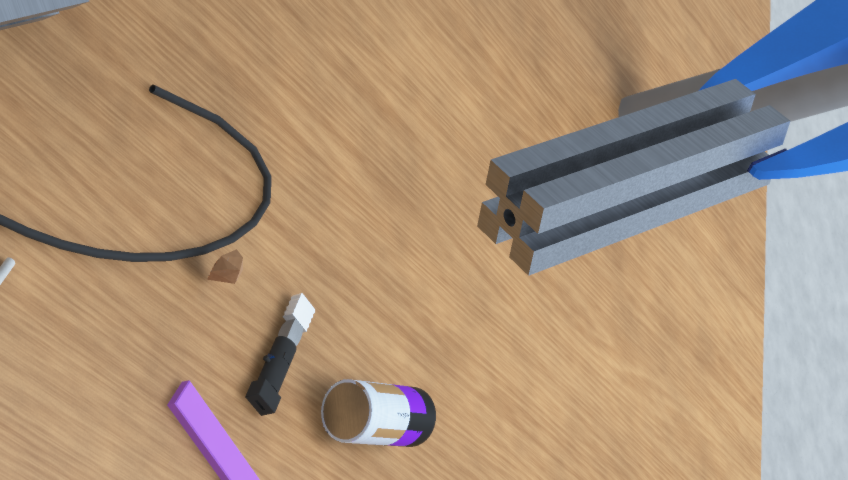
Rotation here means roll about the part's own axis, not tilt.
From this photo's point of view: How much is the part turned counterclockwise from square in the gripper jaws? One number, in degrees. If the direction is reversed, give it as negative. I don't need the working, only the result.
12
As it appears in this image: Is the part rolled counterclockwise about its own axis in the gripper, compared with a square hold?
Yes
